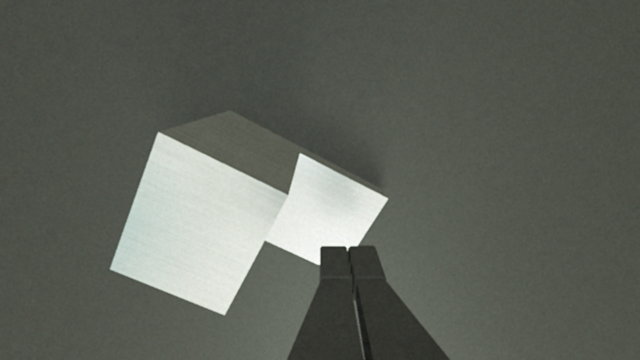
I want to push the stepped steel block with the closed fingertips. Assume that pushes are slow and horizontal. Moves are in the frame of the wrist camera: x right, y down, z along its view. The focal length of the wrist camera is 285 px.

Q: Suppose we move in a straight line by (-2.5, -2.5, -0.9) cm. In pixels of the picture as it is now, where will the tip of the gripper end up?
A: (272, 184)

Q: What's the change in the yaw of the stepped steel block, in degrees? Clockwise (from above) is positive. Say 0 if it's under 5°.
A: -20

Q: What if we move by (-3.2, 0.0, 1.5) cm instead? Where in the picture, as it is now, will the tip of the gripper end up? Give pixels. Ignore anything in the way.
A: (263, 245)

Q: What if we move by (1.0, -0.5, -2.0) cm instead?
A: (390, 256)

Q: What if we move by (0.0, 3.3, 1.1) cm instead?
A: (344, 333)
